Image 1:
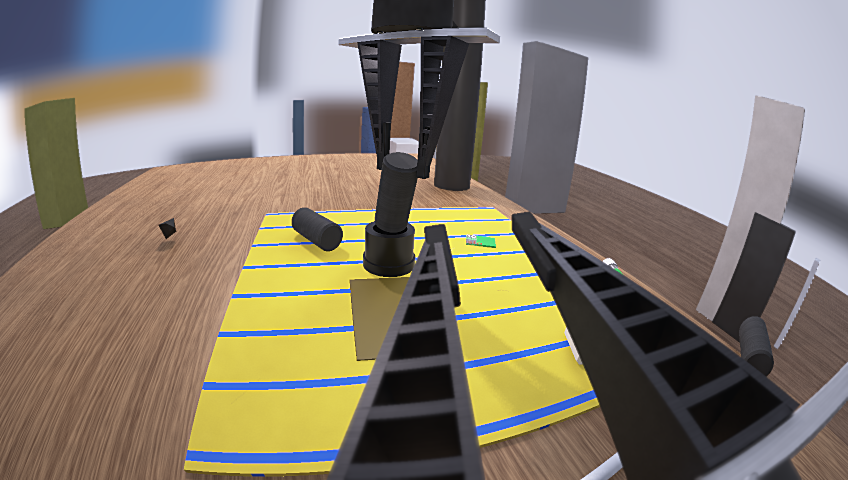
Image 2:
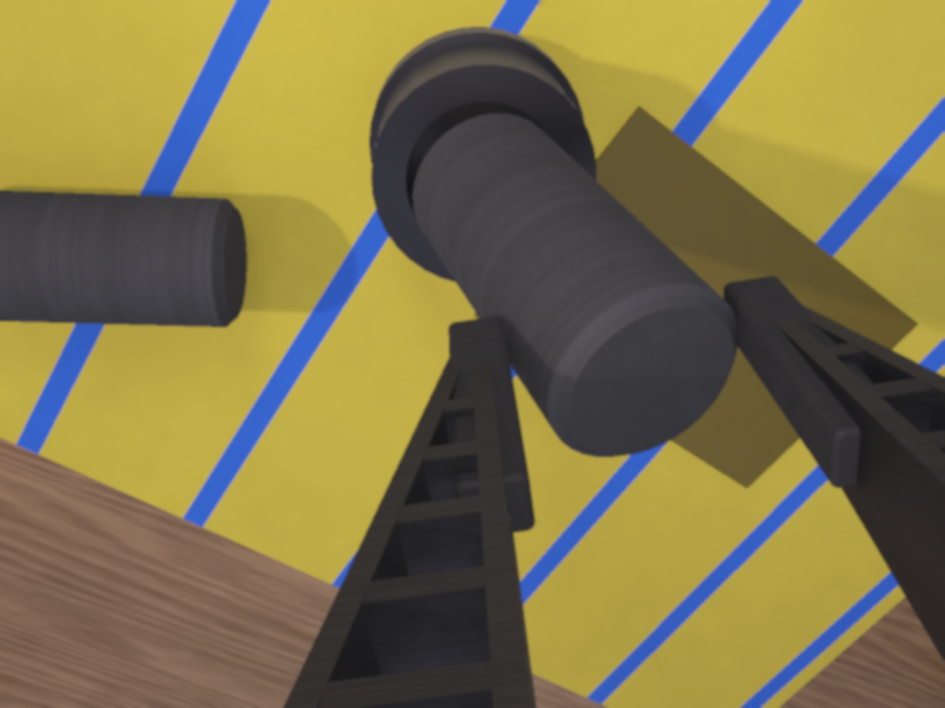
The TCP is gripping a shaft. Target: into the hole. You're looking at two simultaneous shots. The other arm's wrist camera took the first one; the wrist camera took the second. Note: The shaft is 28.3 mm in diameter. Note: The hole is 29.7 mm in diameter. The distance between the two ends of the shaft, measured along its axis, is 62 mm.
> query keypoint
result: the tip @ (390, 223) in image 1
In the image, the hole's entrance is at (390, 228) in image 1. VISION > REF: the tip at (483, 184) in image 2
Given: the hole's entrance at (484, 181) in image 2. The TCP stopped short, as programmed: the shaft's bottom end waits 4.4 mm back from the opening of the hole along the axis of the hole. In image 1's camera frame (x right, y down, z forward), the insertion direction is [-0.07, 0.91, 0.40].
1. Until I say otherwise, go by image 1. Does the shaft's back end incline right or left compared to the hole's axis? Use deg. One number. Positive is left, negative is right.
-6

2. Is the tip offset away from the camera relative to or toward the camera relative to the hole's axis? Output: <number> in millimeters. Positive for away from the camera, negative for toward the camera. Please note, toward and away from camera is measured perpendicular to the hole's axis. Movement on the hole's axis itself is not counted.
1

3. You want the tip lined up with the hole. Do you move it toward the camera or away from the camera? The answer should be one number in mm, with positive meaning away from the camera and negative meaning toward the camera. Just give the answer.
-1

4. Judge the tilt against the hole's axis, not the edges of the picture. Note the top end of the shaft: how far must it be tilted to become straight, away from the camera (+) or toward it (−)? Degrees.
19°

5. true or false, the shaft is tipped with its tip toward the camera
false
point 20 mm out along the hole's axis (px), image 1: (390, 205)
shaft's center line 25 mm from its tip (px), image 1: (394, 199)
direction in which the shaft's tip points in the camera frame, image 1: [-0.20, 0.72, 0.66]
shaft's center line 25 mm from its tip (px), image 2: (538, 249)
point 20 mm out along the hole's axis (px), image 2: (490, 216)
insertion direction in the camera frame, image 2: [-0.04, -0.47, 0.88]
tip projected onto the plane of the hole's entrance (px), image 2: (482, 177)
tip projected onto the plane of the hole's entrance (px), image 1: (390, 227)

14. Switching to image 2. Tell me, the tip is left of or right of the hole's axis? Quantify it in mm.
0 mm
